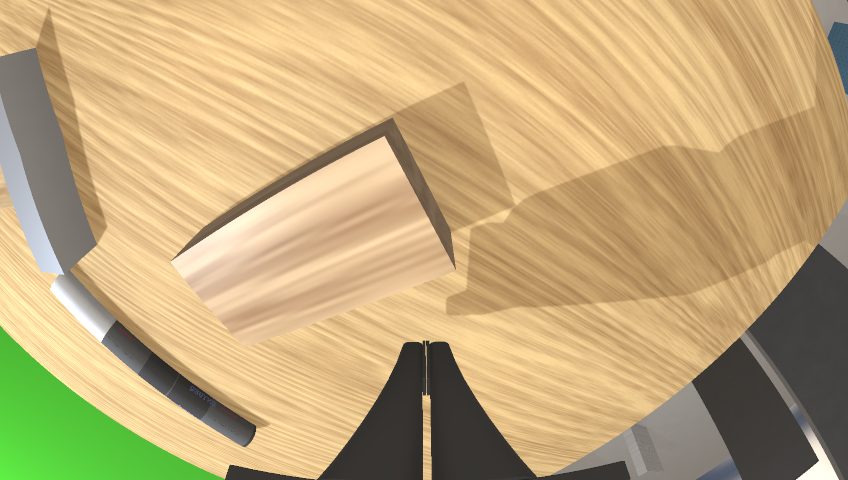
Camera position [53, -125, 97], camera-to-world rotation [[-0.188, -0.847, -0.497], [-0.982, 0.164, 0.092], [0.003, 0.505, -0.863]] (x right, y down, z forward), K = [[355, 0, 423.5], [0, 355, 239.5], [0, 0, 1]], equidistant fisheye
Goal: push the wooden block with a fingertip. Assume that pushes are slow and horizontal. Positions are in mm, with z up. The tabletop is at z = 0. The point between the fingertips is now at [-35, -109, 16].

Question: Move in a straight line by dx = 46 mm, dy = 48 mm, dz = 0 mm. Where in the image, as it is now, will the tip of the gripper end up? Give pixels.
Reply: [239, 257]

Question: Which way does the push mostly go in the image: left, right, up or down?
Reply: left

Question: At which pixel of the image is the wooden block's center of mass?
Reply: [304, 246]

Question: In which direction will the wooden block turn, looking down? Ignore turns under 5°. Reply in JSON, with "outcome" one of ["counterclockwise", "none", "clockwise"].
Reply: {"outcome": "clockwise"}
